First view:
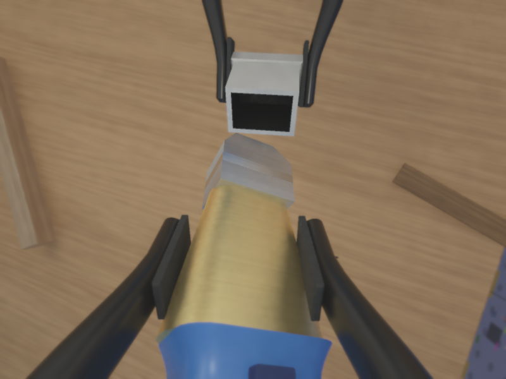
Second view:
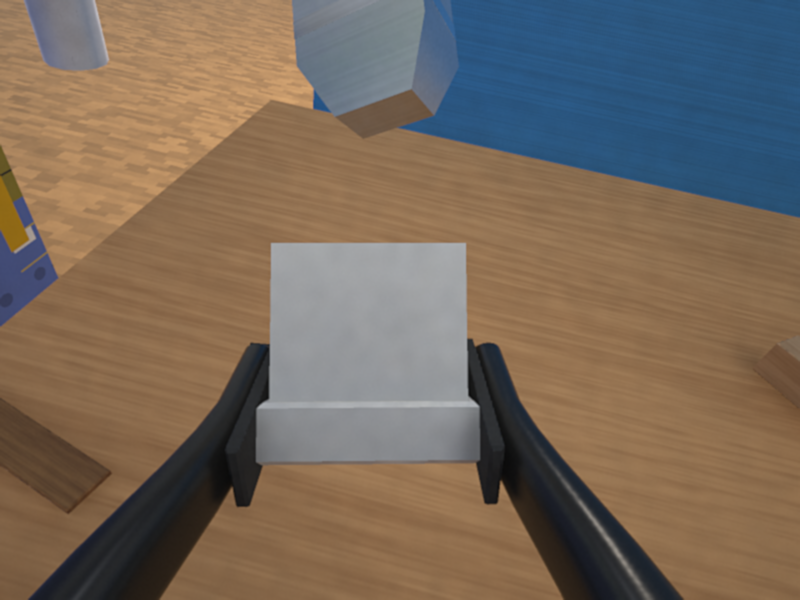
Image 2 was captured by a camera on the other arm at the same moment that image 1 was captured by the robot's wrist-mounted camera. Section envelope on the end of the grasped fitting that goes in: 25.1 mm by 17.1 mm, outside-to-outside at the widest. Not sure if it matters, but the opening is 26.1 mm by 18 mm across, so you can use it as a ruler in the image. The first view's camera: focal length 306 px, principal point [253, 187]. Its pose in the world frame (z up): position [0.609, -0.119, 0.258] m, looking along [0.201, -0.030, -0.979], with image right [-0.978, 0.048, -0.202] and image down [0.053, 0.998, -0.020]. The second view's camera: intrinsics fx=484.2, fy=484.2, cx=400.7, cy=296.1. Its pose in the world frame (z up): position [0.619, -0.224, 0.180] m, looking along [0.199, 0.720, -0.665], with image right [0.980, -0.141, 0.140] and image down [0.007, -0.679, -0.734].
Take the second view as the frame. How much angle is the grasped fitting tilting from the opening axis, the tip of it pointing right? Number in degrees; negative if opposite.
5
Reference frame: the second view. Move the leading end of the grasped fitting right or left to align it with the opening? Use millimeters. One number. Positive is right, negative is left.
-2.4
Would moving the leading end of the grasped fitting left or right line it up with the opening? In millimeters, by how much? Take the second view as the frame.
2.4 mm left
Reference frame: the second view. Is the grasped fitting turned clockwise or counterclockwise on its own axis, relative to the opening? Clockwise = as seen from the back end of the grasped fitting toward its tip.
clockwise
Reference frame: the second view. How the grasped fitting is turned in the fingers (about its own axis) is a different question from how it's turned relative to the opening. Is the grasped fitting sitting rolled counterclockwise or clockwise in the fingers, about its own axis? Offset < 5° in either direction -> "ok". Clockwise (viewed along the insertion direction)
clockwise
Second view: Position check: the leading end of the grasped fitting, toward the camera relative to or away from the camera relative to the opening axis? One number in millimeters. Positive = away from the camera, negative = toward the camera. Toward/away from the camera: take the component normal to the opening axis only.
0.0
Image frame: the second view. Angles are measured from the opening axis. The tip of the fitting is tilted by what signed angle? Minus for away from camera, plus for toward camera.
+5°
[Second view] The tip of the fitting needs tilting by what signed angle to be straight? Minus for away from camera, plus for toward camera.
-5°
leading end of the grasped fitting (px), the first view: [249, 148]
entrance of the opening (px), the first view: [261, 113]
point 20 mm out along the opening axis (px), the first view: [256, 140]
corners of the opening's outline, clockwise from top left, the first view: [230, 92], [293, 95], [289, 132], [232, 128]
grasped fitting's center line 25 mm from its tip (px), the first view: [247, 201]
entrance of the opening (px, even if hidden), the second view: [371, 253]
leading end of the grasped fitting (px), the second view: [385, 116]
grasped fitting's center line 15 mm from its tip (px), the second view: [377, 41]
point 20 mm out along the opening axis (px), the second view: [371, 144]
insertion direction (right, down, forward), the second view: [0.00, 1.00, -0.06]
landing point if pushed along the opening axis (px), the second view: [385, 253]
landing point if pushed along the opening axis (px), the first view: [255, 112]
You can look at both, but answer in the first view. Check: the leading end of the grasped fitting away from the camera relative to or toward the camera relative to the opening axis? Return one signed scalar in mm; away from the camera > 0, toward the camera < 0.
0.4
